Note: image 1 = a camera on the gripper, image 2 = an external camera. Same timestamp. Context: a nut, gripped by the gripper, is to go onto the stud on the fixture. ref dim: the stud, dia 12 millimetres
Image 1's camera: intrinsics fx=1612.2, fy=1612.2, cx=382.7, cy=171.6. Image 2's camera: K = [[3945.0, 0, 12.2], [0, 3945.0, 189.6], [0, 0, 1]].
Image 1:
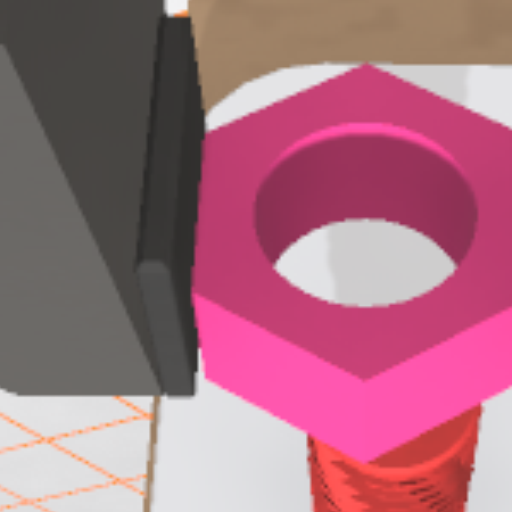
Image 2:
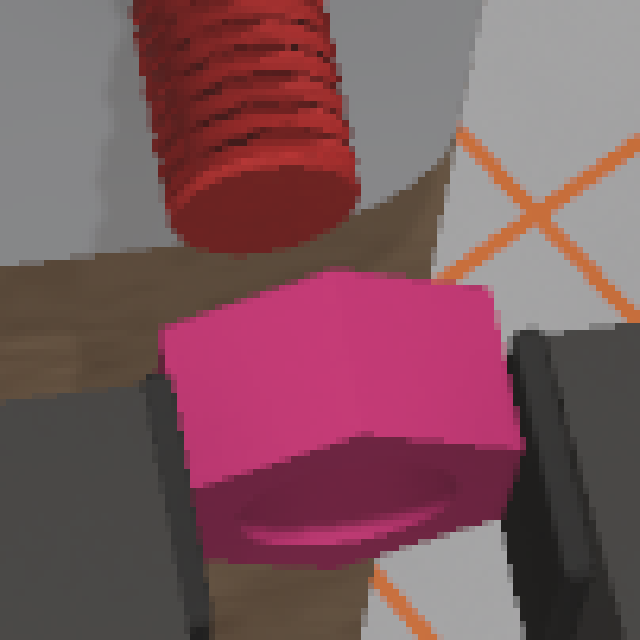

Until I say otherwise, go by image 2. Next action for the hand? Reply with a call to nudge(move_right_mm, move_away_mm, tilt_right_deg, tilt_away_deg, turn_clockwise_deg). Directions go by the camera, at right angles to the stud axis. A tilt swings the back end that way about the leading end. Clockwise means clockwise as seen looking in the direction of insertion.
nudge(-1.6, -2.5, 1, -3, 0)
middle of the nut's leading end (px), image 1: (364, 303)
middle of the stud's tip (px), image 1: (394, 390)
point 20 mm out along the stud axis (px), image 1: (400, 236)
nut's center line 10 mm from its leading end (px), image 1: (365, 212)
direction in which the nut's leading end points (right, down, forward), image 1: [-0.01, 0.59, 0.81]
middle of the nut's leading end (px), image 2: (318, 342)
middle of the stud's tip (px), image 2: (265, 211)
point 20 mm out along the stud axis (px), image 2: (323, 520)
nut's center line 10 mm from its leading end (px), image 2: (347, 502)
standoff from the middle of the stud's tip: 7.9 mm
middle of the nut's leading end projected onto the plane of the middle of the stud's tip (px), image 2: (296, 225)
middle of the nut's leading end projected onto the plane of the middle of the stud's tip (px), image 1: (364, 359)
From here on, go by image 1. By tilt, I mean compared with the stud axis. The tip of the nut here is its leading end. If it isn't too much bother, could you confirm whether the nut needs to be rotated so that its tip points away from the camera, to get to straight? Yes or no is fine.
Yes
